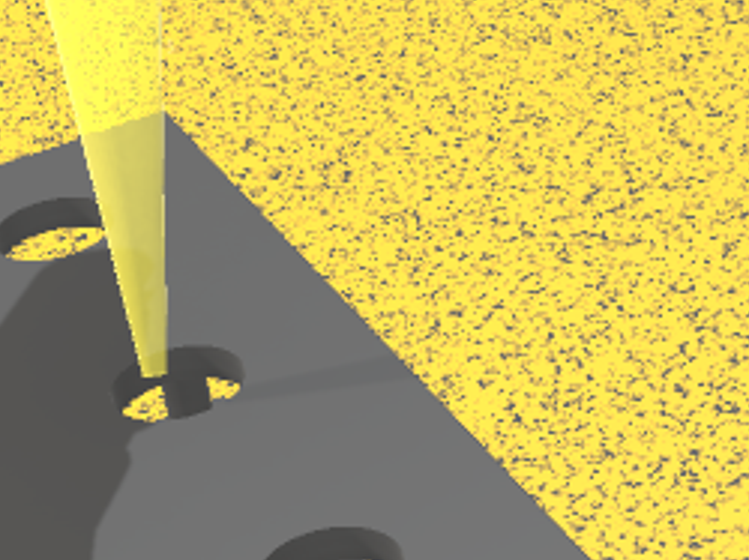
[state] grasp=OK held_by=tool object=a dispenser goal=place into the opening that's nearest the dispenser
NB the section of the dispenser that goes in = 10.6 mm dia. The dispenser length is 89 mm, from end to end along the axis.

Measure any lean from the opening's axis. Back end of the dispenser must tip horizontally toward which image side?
Left
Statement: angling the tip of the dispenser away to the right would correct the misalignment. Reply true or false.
true
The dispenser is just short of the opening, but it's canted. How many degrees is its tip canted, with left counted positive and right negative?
+4.3°
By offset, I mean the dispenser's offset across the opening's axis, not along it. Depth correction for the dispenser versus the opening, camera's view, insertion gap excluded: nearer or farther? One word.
farther
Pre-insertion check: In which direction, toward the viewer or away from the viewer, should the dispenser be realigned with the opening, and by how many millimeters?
Away from the viewer, 2.6 mm
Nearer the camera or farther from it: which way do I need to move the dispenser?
Farther from it.
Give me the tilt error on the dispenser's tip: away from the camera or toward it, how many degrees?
Toward the camera, 22.1°
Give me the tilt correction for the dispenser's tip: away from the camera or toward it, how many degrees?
Away from the camera, 22.1°
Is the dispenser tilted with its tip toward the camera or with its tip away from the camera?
It's tilted 22.1° with its tip toward the camera.
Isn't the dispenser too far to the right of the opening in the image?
No
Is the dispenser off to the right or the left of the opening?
It's off to the left.
